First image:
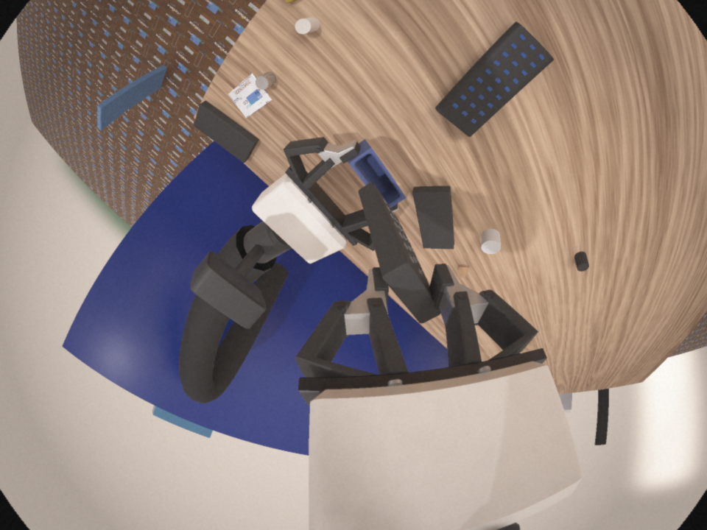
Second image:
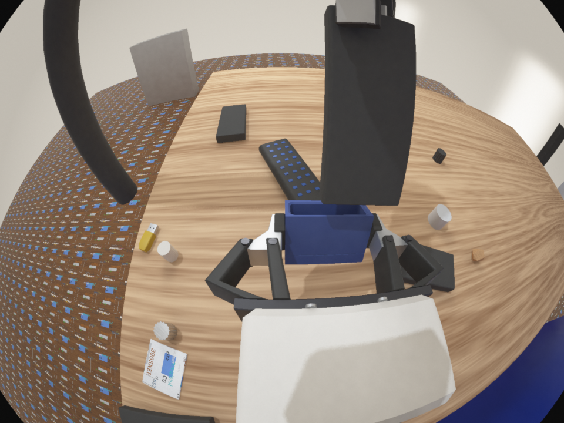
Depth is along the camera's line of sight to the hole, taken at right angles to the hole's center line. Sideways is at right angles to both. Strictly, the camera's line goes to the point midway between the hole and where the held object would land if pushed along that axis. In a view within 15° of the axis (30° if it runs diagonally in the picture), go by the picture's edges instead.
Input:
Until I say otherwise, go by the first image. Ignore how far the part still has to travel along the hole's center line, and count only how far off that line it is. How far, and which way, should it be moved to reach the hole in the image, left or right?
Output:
8.7 mm right

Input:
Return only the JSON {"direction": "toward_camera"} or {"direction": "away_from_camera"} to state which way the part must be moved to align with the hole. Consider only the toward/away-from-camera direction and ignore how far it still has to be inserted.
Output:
{"direction": "toward_camera"}

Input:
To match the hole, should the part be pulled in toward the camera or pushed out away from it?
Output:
Pulled in

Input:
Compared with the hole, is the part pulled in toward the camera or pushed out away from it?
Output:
Pushed out

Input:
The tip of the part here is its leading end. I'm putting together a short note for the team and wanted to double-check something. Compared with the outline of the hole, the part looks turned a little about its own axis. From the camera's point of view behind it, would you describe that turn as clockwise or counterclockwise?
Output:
Clockwise

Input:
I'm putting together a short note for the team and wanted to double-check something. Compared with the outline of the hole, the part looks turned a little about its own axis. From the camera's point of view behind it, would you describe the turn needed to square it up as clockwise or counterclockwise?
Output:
Counterclockwise

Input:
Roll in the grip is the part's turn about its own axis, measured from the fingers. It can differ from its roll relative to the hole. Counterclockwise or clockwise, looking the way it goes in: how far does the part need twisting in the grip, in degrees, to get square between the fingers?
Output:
clockwise, 32 degrees
